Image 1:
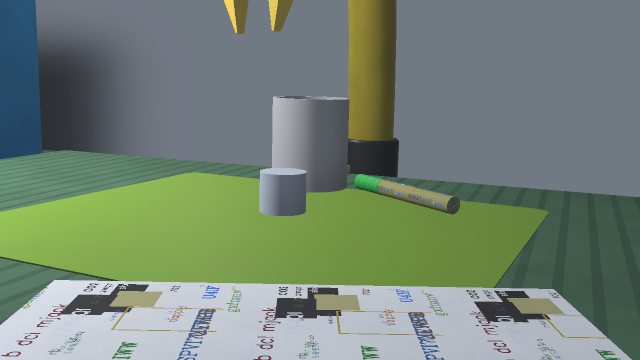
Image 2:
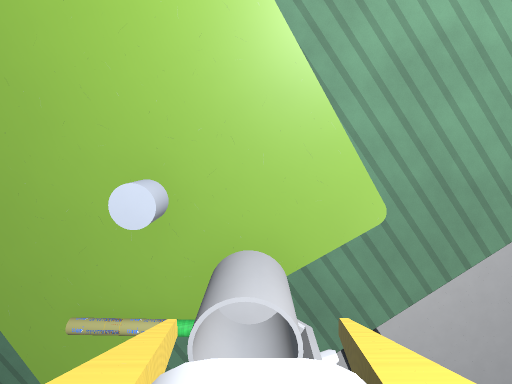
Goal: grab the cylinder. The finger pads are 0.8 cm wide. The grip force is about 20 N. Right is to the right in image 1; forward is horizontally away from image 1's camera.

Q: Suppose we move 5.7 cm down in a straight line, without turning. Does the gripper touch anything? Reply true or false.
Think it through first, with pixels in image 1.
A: Path of the gripper's tip: (257, 32) to (256, 89)
Height above the table: 15.9 cm to 10.2 cm
Nothing is in the way.
Answer: false
